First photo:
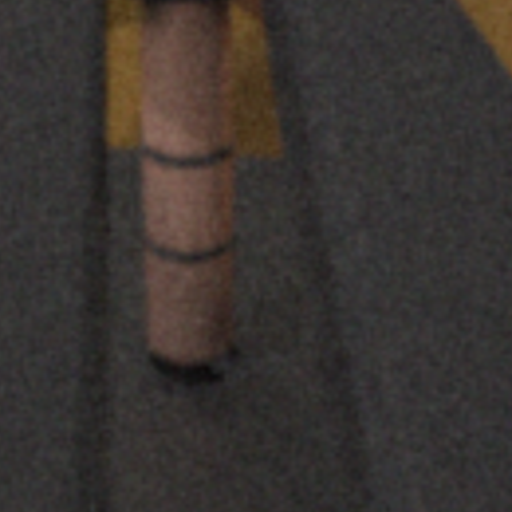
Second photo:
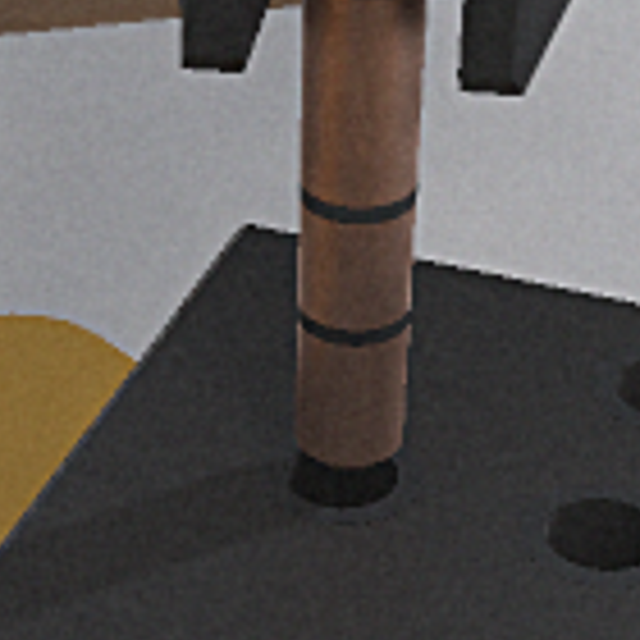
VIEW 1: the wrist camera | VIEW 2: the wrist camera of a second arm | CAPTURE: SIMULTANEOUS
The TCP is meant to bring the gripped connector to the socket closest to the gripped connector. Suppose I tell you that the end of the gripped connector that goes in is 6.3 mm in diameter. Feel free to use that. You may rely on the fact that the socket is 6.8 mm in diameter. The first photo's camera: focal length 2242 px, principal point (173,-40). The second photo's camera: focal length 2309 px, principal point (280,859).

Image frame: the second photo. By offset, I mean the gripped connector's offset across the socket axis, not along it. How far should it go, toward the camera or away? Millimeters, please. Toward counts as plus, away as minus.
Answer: +0.7 mm
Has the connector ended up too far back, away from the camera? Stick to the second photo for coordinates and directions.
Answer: Yes
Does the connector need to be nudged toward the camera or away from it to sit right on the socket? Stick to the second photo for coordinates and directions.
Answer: Toward it
